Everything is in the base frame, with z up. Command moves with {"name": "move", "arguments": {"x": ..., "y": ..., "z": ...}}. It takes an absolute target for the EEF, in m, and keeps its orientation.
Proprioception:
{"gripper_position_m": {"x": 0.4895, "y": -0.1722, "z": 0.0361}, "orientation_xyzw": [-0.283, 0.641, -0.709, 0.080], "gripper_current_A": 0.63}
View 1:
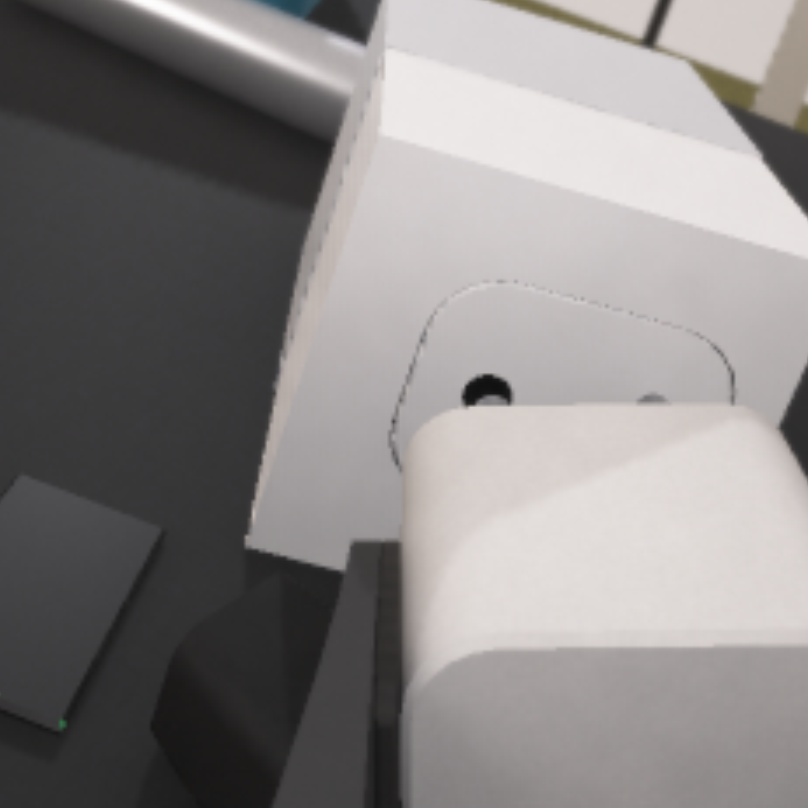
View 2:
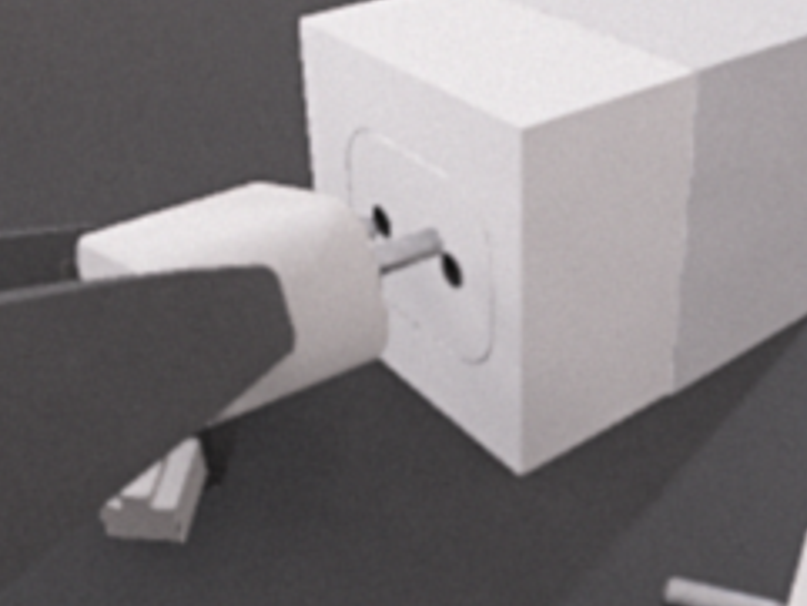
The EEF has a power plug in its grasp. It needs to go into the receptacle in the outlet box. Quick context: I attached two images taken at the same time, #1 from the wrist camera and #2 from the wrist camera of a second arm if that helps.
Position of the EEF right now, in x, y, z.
{"x": 0.4895, "y": -0.1722, "z": 0.0361}
